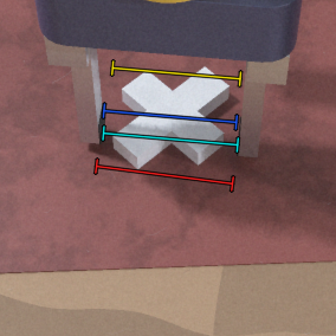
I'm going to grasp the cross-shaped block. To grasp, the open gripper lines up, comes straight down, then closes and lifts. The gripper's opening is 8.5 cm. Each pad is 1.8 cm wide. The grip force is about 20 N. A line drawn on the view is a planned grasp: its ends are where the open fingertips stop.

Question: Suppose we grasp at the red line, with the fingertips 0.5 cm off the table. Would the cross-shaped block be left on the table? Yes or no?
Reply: Yes
